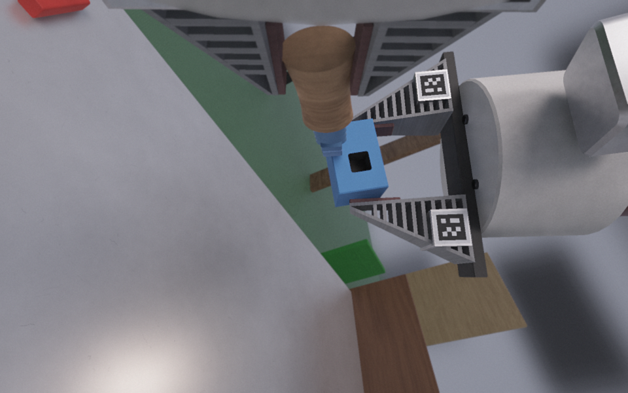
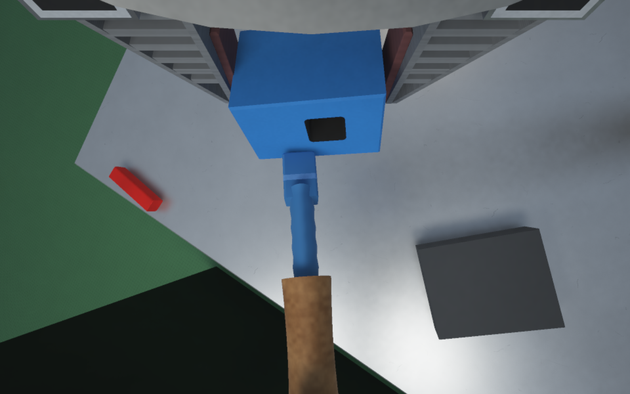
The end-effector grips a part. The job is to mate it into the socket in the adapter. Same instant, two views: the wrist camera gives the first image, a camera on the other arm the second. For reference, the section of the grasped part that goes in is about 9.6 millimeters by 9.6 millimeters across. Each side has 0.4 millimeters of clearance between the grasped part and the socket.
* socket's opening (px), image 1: (359, 161)
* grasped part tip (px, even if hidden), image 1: (332, 147)
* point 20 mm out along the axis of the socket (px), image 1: (366, 144)
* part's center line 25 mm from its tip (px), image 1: (329, 126)
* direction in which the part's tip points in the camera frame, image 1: [0.12, 0.18, 0.98]
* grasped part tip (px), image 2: (299, 158)
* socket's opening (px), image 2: (326, 130)
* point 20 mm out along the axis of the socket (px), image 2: (326, 200)
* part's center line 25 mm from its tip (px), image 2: (304, 240)
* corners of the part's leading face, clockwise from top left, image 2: (282, 153), (314, 151), (313, 163), (285, 165)
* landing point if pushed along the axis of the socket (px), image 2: (299, 155)
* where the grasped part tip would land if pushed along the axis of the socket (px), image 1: (332, 148)
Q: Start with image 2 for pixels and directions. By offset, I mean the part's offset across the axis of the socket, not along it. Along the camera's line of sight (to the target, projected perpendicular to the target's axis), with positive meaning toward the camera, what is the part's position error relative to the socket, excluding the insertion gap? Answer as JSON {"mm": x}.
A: {"mm": -13.4}
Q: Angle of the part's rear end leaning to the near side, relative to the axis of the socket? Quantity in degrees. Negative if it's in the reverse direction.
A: -6
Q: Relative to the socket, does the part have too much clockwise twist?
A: Yes.
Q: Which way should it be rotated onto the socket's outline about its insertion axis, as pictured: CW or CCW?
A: CCW
